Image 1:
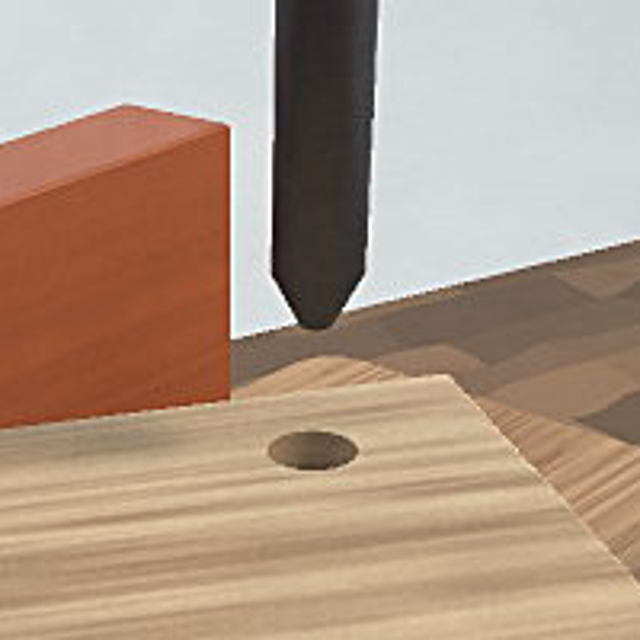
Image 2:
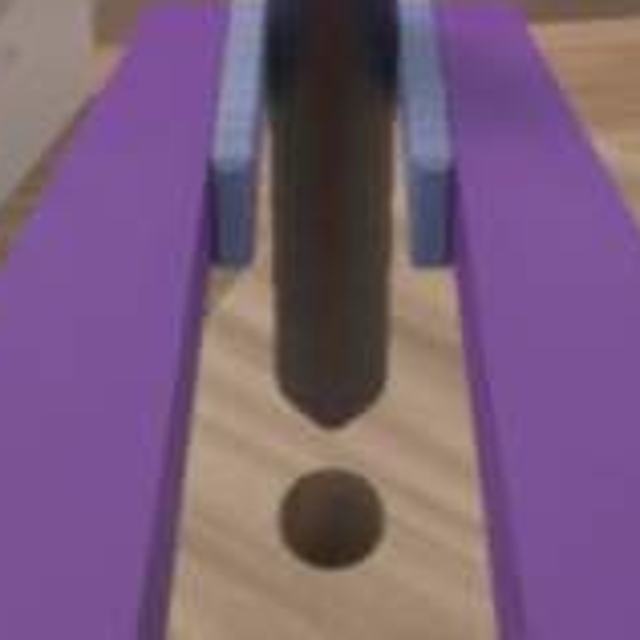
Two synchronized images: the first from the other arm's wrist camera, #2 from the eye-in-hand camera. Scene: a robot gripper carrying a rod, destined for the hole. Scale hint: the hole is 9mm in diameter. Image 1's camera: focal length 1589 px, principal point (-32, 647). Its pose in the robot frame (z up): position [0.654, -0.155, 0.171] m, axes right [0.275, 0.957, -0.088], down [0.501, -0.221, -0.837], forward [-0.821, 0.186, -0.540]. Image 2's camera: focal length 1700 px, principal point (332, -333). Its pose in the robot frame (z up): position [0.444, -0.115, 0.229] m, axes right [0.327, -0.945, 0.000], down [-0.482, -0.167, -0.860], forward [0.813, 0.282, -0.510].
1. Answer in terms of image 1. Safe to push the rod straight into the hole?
Yes. It's lined up and straight, so push it straight in.
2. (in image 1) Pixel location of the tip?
(316, 324)
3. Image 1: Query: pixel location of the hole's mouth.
(312, 450)
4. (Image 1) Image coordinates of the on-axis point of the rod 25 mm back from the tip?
(325, 53)
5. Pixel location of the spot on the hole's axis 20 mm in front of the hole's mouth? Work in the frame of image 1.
(318, 256)
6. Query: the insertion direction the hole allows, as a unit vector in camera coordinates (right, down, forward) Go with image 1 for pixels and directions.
[0.09, 0.84, 0.54]
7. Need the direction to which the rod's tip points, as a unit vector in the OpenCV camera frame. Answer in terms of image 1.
[0.09, 0.84, 0.54]
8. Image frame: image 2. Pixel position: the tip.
(331, 413)
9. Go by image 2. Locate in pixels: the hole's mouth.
(331, 517)
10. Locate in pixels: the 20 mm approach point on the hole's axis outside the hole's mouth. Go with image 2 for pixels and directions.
(331, 358)
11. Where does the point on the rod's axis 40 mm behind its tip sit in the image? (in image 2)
(332, 27)
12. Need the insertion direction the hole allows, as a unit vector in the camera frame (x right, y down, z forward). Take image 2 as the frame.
[0.00, 0.86, 0.51]
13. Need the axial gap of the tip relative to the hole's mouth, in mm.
13.3 mm
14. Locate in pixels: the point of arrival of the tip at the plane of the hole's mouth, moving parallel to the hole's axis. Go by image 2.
(331, 517)
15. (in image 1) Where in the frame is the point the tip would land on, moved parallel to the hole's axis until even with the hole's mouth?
(312, 450)
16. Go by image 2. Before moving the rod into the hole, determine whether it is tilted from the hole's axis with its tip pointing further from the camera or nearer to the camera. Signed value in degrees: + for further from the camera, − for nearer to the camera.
0
